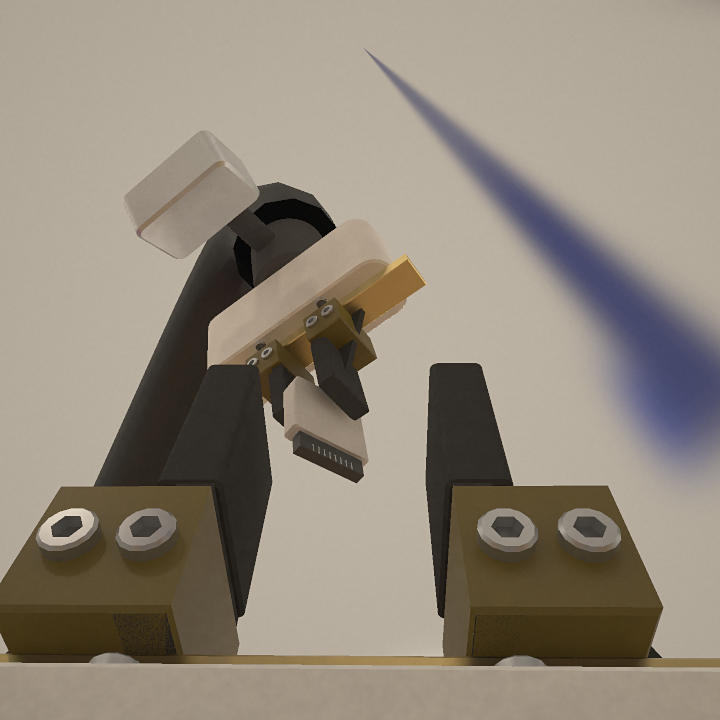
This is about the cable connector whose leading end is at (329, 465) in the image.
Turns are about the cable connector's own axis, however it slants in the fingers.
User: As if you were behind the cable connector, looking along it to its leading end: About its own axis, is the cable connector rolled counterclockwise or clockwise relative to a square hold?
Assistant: clockwise

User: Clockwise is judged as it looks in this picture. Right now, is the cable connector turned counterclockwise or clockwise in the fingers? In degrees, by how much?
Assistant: 18 deg counterclockwise

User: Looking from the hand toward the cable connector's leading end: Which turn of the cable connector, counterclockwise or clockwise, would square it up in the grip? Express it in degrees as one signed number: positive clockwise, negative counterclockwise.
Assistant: -18
